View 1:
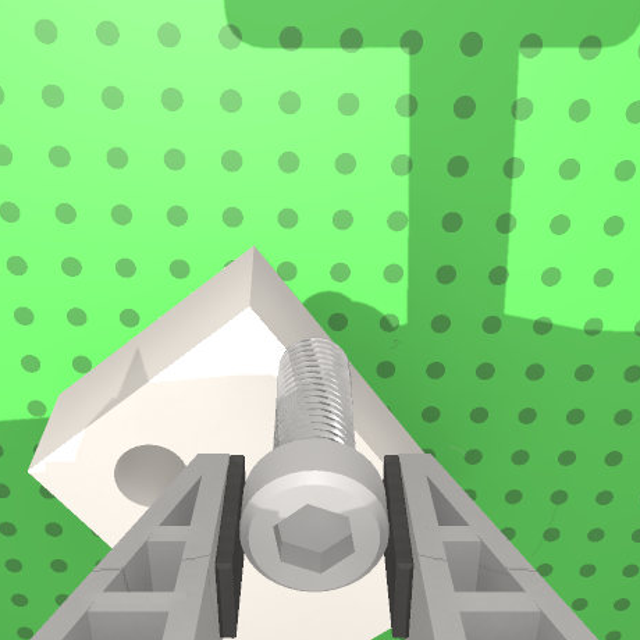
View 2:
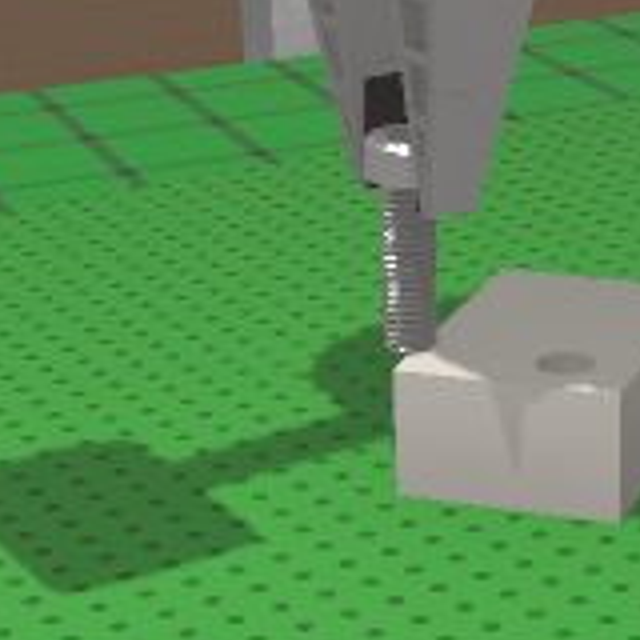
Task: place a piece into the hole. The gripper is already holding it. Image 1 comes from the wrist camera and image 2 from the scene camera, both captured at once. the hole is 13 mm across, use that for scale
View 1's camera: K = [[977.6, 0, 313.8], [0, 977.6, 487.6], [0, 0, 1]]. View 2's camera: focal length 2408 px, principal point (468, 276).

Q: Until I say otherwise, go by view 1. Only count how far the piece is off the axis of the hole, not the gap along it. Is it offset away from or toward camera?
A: Toward
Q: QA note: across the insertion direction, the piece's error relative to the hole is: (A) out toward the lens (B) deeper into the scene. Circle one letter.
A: A
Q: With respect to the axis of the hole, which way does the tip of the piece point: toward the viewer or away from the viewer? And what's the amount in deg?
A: 0 degrees
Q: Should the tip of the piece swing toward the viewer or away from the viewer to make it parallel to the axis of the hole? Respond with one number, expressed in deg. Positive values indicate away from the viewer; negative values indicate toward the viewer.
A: 0
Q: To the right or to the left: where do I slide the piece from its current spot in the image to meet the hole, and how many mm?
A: To the left, 25.5 mm
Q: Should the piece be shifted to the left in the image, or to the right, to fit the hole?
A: It should be shifted to the left.
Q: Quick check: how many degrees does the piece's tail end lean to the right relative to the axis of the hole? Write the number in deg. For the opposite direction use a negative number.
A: -1
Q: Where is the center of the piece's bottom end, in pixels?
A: (314, 368)
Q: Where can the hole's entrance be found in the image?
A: (151, 476)
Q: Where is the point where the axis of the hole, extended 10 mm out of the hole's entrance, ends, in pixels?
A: (144, 508)
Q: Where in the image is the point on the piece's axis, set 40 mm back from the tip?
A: (314, 507)
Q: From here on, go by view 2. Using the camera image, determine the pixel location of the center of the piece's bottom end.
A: (411, 344)
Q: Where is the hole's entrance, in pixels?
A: (565, 363)
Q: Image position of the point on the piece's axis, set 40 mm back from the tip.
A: (408, 167)
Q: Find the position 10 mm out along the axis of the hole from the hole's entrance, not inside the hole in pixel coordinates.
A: (564, 318)
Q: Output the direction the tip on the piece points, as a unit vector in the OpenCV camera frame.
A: [0.01, 0.94, 0.34]
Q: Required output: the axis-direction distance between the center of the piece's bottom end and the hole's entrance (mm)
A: 0.3 mm
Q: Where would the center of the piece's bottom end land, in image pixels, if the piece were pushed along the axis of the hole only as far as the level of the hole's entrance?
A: (411, 345)
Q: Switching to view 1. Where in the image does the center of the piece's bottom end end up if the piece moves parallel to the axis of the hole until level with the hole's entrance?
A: (314, 367)
